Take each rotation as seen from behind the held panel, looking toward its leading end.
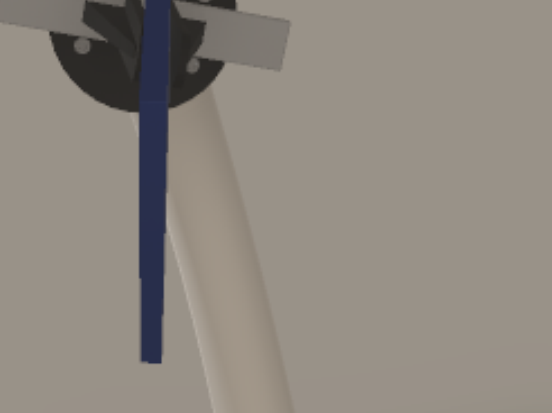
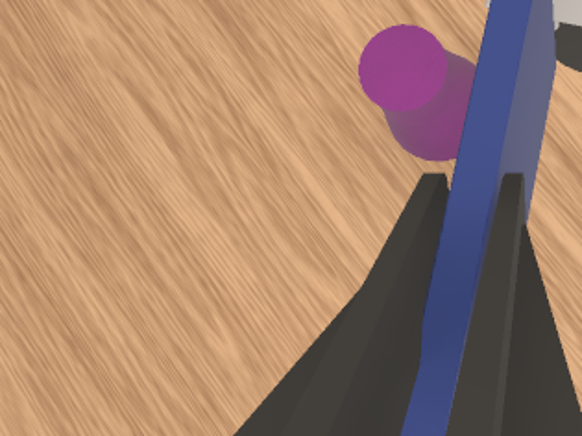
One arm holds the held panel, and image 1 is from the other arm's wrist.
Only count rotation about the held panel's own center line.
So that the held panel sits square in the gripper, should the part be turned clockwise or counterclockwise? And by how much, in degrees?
Counterclockwise, 10 deg
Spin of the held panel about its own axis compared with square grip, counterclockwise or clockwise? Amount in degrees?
Clockwise, 10 deg
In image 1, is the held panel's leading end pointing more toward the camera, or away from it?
Toward
